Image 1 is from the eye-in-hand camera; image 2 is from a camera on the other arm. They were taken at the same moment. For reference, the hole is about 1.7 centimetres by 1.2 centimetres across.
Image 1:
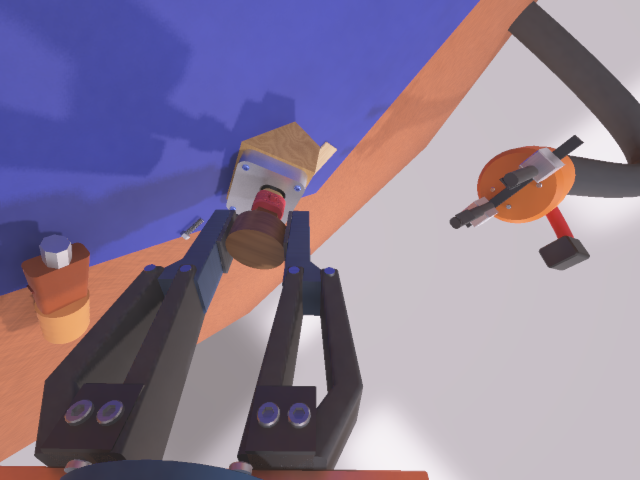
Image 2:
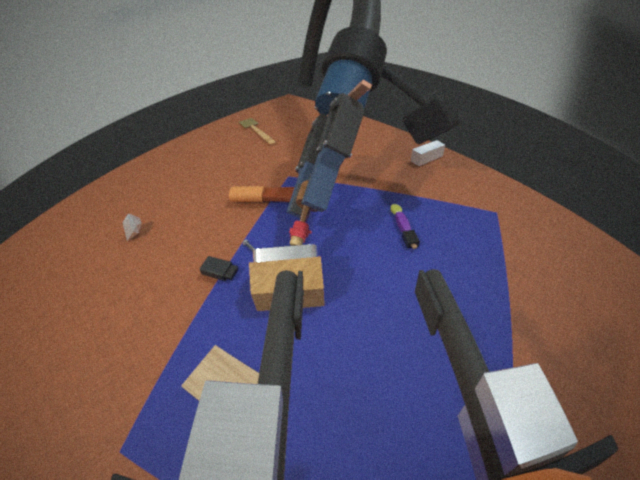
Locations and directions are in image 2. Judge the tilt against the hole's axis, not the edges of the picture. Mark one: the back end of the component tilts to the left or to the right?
right
